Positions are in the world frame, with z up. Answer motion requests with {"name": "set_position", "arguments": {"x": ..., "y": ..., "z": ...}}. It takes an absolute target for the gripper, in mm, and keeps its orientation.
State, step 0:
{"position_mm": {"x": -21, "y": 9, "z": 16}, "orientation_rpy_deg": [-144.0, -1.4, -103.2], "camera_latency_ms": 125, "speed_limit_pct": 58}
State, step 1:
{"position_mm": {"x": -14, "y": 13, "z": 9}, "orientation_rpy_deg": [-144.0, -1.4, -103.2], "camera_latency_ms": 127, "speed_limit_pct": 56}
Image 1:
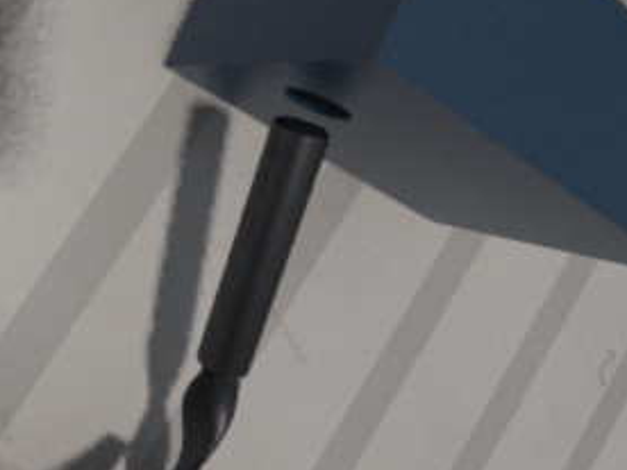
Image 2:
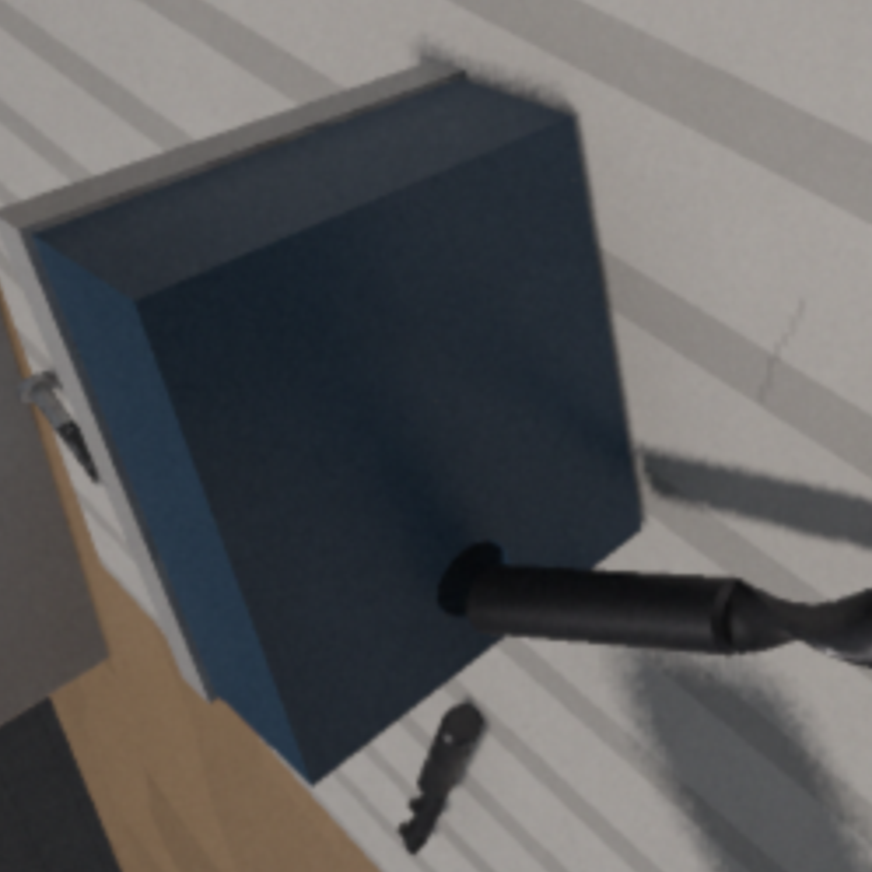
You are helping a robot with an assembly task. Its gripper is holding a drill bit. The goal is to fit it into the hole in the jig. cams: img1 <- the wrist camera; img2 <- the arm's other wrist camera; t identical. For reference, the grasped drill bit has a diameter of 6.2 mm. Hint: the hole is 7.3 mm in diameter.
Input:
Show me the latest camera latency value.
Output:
127 ms
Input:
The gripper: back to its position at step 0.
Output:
{"name": "set_position", "arguments": {"x": -21, "y": 9, "z": 16}}
